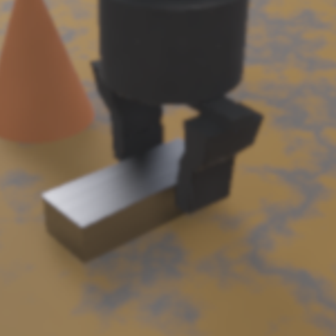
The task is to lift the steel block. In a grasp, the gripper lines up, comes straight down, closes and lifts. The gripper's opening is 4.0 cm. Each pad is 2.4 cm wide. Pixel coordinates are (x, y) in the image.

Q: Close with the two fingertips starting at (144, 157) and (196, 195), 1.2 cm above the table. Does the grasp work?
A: Yes.
